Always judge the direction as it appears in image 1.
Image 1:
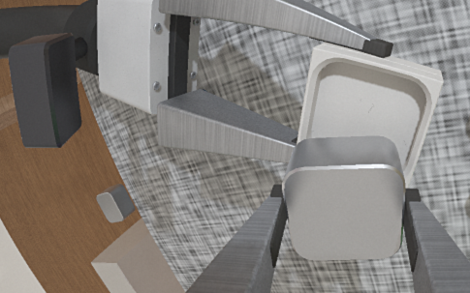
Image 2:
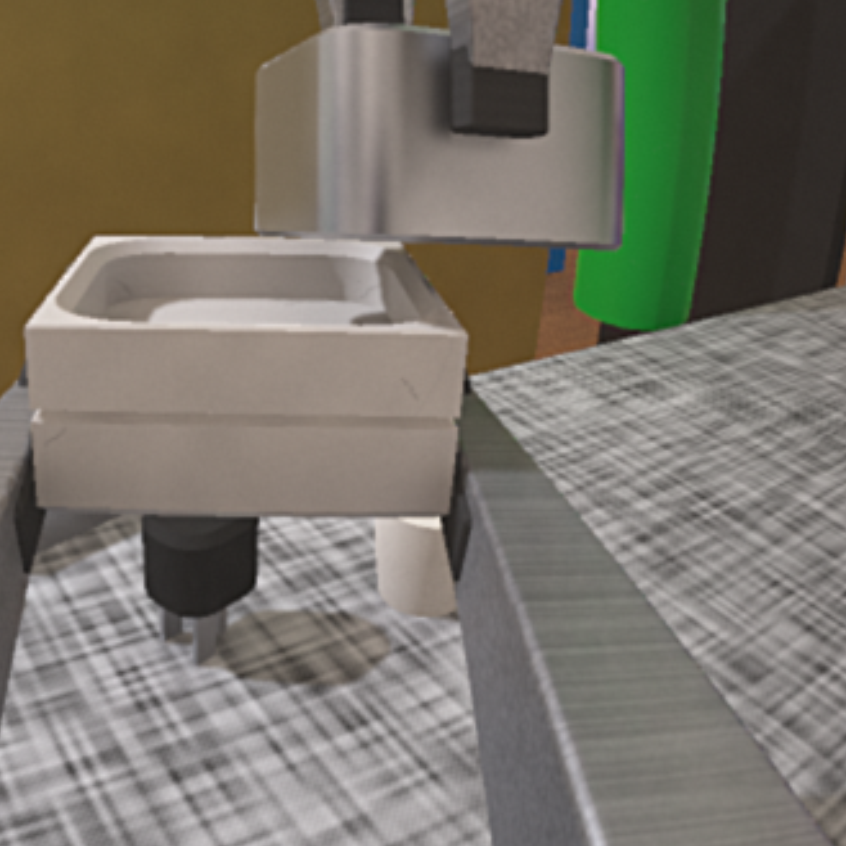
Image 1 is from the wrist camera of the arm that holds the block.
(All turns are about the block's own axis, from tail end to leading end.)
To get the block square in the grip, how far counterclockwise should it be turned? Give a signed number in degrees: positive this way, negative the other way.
-4

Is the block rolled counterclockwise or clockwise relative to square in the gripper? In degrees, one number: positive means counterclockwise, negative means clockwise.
4
